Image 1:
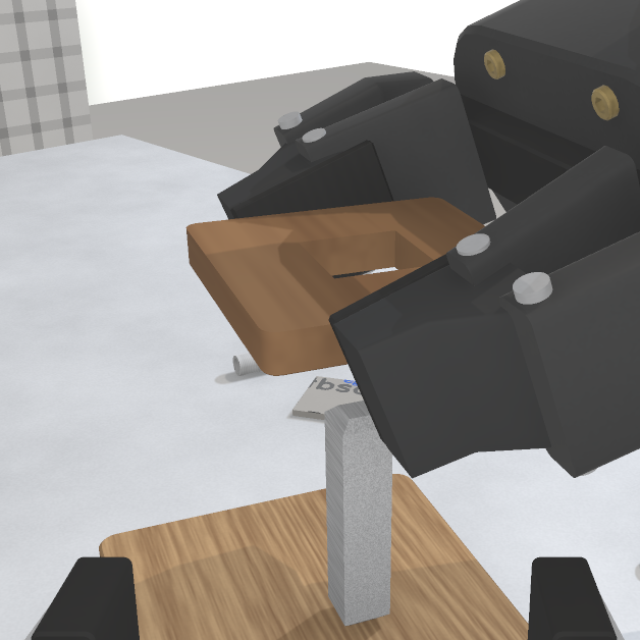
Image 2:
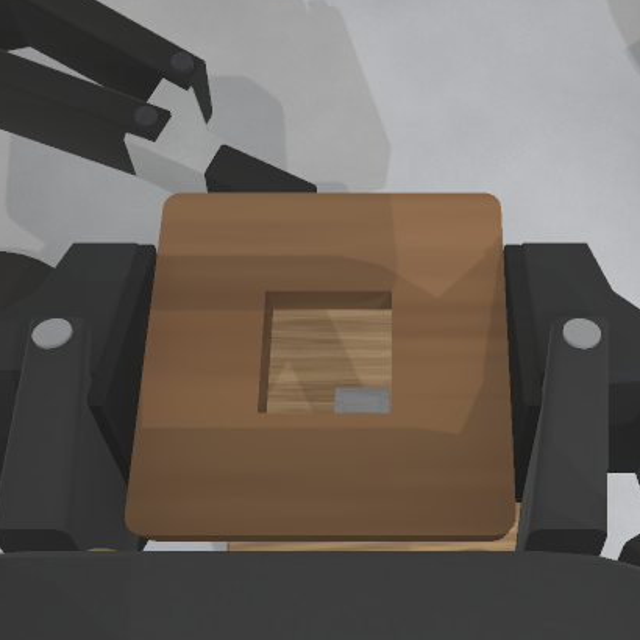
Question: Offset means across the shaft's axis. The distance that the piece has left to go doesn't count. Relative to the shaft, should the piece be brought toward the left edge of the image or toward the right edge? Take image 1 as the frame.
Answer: It should be brought toward the left edge.

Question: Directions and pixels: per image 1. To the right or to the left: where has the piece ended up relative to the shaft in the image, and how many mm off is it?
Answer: To the right, 1.4 mm

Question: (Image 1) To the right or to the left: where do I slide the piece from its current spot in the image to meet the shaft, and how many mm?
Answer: To the left, 1.4 mm

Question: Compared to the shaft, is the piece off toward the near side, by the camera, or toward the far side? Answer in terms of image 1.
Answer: Toward the near side, 2.9 mm.

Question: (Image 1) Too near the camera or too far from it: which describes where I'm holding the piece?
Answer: Too near the camera.

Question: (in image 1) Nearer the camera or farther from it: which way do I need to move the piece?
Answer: Farther from it.
